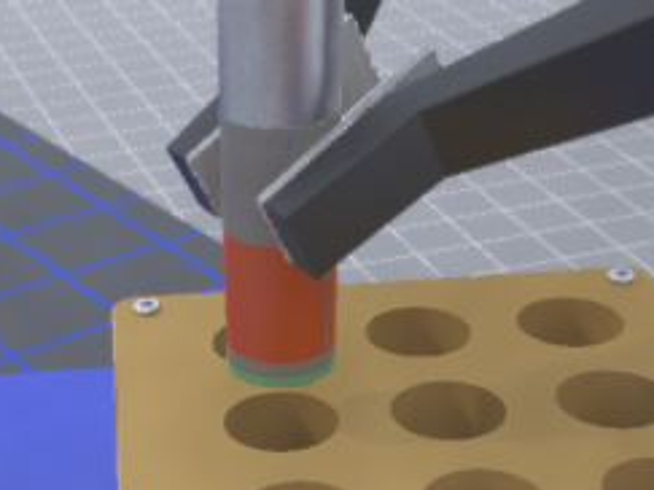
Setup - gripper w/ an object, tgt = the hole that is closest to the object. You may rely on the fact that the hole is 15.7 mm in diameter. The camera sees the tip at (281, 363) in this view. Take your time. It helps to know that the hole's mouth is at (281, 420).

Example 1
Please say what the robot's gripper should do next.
It's lined up and straight, so slide it straight in.

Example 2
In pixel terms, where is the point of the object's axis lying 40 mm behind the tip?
(280, 48)

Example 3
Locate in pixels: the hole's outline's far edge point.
(281, 391)

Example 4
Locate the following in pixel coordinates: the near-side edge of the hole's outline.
(281, 451)

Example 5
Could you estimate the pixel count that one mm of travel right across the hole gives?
7.4

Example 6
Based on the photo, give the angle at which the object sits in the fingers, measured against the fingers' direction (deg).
62°

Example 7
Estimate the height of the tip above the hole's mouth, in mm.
8.8 mm

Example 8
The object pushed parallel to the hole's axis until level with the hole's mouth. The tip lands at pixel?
(281, 420)
